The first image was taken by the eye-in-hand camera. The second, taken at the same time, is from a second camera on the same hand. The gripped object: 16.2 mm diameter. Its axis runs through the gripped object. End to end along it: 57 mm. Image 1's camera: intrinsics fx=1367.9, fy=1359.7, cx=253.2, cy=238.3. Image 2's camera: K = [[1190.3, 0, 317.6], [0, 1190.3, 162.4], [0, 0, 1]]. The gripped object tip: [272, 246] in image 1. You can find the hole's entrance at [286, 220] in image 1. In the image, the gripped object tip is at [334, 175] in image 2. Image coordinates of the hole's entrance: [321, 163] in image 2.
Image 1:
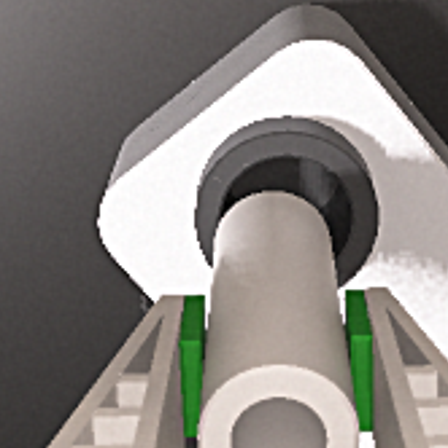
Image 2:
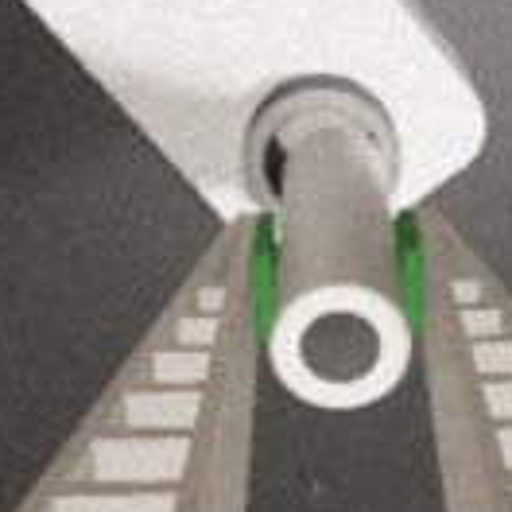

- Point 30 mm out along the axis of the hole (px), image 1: [291, 297]
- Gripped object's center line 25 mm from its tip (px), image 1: [274, 315]
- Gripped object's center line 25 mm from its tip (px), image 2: [336, 236]
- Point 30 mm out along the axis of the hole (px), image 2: [321, 233]
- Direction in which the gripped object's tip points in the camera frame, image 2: [0.00, -0.33, 0.94]
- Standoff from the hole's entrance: 8.3 mm
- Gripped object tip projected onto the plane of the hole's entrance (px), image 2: [334, 158]
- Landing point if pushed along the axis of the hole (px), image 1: [272, 227]
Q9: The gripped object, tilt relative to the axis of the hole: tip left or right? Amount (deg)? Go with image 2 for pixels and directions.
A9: 0°
